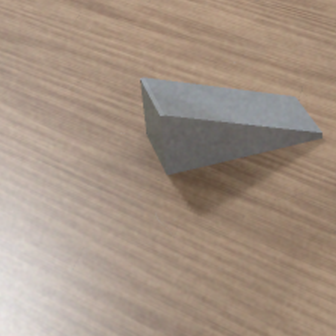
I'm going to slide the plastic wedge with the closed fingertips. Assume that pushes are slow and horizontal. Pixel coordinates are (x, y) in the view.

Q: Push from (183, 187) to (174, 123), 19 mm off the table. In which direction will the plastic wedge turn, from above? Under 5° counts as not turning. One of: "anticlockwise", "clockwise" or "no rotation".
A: clockwise
